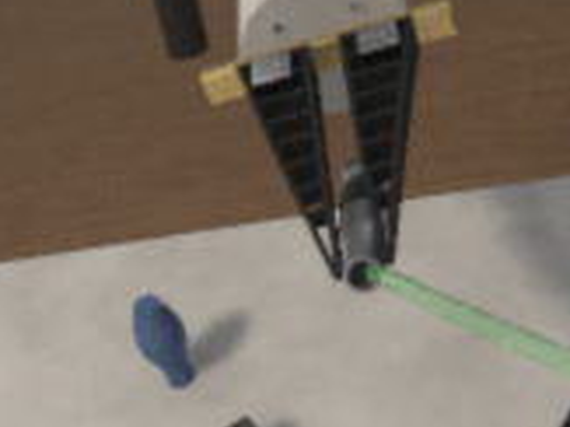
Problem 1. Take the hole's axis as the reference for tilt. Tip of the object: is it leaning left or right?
Left.
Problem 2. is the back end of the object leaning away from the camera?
no
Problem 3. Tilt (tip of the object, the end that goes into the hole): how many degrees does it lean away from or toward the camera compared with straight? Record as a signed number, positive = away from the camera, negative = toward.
10°
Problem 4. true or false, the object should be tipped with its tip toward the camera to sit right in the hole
true
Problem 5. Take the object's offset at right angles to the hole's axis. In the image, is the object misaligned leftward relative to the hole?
No
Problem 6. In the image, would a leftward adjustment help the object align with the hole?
Yes
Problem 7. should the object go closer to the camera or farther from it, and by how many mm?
farther from the camera, 12 mm
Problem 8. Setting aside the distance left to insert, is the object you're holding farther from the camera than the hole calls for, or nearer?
Nearer
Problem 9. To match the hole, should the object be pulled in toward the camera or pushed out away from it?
Pushed out
